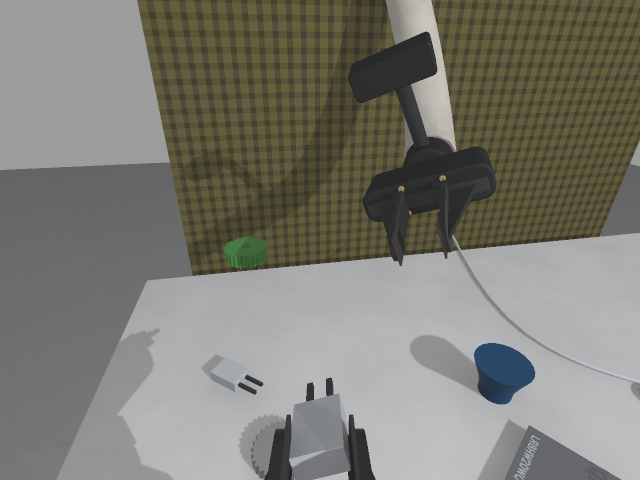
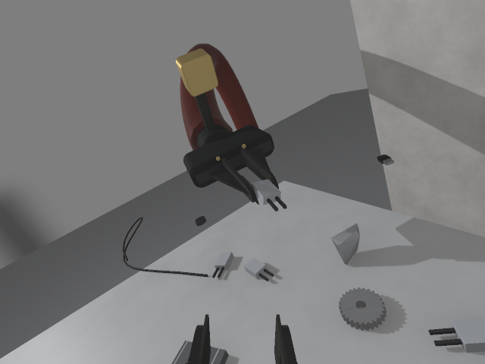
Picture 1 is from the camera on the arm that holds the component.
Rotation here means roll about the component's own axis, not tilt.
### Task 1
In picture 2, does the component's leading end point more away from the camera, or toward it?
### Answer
Toward

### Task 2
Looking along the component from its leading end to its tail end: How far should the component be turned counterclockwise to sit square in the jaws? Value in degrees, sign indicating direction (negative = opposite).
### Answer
16
